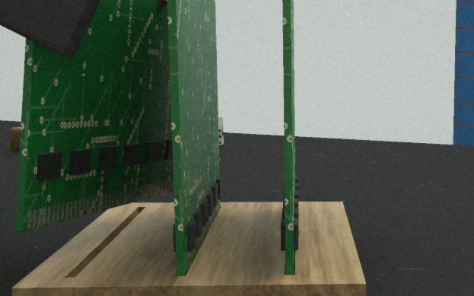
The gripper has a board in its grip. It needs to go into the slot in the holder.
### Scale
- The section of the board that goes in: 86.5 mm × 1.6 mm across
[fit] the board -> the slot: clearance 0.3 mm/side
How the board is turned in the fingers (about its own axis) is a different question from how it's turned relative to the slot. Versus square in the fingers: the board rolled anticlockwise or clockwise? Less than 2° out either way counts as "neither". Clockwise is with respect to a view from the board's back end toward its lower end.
Clockwise
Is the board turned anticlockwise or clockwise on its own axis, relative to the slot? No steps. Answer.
Clockwise
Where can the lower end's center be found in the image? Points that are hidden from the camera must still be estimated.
[111, 207]
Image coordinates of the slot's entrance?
[112, 235]
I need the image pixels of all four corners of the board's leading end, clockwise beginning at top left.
[20, 229], [169, 191], [174, 191], [27, 230]
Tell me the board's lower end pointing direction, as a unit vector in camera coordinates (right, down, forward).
[-0.11, 0.98, 0.15]
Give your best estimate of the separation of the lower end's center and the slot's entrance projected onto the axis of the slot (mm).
7.0
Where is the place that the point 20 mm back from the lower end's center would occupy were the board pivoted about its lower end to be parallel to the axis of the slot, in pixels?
[107, 125]
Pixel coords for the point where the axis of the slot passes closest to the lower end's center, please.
[111, 207]
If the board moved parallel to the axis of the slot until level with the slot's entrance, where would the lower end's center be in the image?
[112, 235]
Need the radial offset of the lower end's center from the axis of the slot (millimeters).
0.2
